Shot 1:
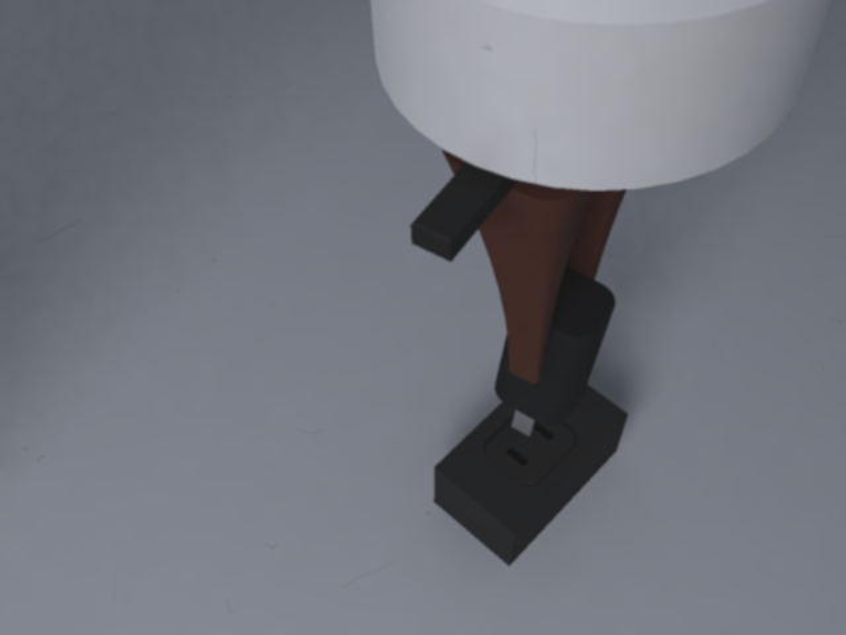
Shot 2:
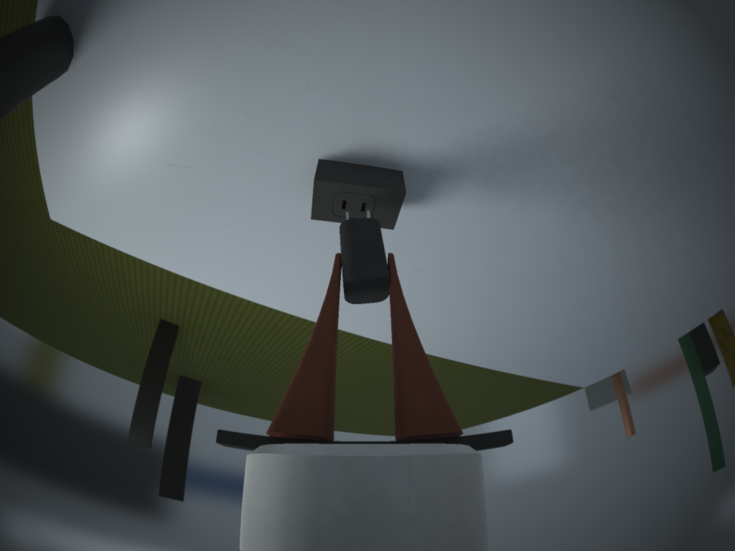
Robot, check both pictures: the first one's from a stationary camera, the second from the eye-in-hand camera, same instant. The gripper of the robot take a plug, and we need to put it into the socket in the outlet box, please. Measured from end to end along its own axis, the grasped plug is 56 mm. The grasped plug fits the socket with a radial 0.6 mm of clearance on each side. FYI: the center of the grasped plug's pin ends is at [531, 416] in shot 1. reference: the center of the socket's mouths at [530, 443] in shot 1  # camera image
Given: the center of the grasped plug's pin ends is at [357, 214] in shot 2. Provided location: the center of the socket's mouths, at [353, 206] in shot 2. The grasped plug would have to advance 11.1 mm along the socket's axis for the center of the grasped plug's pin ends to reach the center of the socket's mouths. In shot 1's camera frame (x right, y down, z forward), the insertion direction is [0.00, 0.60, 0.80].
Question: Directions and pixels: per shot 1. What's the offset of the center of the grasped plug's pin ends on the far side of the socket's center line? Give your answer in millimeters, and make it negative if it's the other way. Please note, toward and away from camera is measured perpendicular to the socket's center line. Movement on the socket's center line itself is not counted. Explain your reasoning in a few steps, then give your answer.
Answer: Shot 1: tip at [531, 416], socket at [530, 443]
Shot 2: tip at [357, 214], socket at [353, 206]
Let g be the gap along the axis, d the offset away from shot 1's camera, and s the offset to the right in shot 1
s ≈ -1.2 mm
In shot 1 it looks 8.3 mm out along the axis: 0.5 g + 0.87 d = 8.3
In shot 2 it looks 5.2 mm out along the axis: 0.63 g - 0.32 d + 0.7 s = 5.2
Solving: g = 11.2 mm, d = 3.1 mm
So: 3.1

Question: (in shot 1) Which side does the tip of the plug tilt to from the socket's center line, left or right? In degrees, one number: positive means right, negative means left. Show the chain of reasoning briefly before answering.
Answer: Tip at [531, 416]
50 mm back along its center line: [561, 312]
If it were straight, that would be at [546, 321]
The difference has a component of 13.5 px right
At about 3.72 px/mm, that's 13.5 / 3.72 = 3.6 mm
Its tail end leans asin(3.6 / 50) = 4° that way, so its tip points left
So: -4

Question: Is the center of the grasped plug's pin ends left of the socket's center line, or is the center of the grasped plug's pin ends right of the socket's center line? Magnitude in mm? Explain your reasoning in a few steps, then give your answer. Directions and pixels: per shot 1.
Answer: Tip at [531, 416], socket at [530, 443]
Gap along the axis ≈ 11.1 mm
Pushed straight in, it lands at [528, 434]
Its miss has a component of 3.8 px left
Scale that way ≈ 3.16 px/mm
Offset = 3.8 / 3.16 = 1.2 mm
So: 1.2 mm left

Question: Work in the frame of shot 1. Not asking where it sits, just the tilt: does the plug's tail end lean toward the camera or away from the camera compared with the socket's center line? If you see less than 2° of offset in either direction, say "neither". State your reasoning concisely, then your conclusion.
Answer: Tip at [531, 416]
50 mm back along its center line: [561, 312]
If it were straight, that would be at [546, 321]
The difference has a component of 11.2 px away from the camera
At about 2.94 px/mm, that's 11.2 / 2.94 = 3.8 mm
Its tail end leans asin(3.8 / 50) = 4° that way, so its tip points toward the camera
So: Away

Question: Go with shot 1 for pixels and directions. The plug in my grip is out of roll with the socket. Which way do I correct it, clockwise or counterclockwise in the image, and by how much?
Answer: Clockwise, by 10°.

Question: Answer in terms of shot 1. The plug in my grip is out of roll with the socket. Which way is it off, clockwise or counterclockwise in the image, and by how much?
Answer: Counterclockwise, by 10°.

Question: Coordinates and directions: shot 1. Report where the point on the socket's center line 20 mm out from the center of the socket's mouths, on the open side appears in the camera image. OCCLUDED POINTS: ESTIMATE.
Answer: [536, 411]

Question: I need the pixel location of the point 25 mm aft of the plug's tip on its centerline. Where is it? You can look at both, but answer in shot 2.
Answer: [361, 245]

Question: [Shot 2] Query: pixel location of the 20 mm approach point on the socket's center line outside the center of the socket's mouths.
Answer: [353, 227]

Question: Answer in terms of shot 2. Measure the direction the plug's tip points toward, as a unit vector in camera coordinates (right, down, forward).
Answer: [-0.10, -0.80, 0.59]

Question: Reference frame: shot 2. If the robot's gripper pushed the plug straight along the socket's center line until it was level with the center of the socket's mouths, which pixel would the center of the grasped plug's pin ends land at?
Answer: [357, 203]

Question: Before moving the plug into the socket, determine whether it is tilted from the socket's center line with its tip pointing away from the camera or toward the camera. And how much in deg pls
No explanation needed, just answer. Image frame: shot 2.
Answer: 2° toward

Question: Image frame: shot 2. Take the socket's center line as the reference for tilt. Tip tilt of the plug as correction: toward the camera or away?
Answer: As correction, the tip should be tilted 2° away from the camera.
